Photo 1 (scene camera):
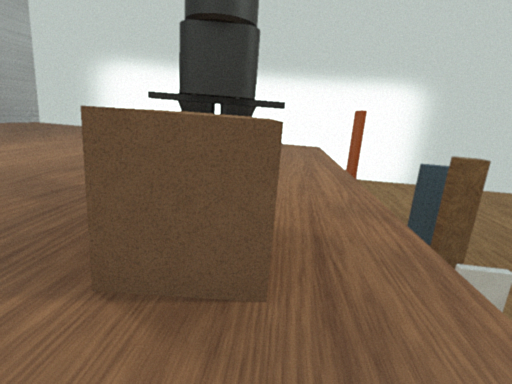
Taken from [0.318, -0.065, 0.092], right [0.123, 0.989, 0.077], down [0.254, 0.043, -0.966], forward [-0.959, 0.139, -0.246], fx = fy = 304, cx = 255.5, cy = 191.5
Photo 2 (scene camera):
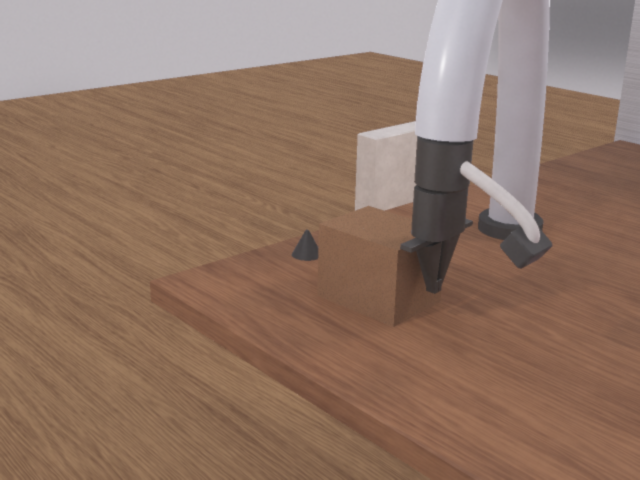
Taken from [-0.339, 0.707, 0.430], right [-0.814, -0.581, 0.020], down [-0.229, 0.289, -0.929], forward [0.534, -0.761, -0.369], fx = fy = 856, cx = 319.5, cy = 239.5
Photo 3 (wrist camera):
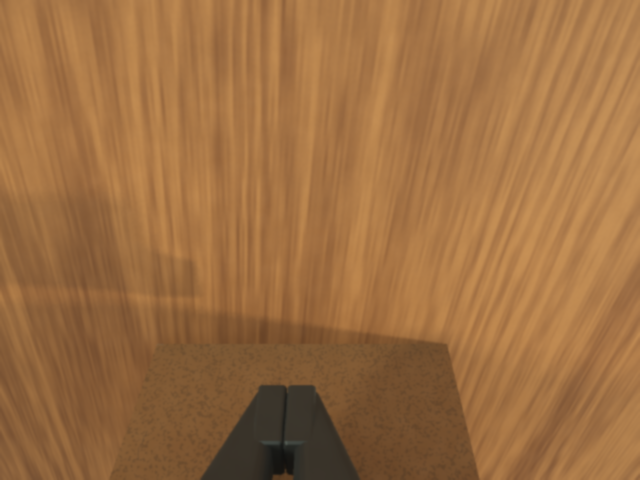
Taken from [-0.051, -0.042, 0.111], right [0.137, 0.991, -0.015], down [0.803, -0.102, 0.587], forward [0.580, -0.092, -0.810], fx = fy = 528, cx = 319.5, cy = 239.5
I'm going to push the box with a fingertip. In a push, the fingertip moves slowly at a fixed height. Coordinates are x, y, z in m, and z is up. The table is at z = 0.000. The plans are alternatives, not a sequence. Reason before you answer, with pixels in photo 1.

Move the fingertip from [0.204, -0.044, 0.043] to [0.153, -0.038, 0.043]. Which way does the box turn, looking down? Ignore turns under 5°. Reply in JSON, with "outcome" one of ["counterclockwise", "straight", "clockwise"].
Center of mass: [201, 185]
Path: [262, 240] to [260, 204]
Looking along the push, its line passes 0.038 m right of the center of mass.
Pushing on the right turns it counterclockwise.
Answer: {"outcome": "counterclockwise"}

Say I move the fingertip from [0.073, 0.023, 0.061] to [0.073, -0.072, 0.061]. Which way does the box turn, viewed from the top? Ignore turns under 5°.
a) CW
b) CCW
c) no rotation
Center of mass: [201, 185]
Path: [321, 157] to [206, 150]
Looking along the push, its line passes 0.050 m right of the center of mass.
Pushing on the right turns it counterclockwise.
Answer: b
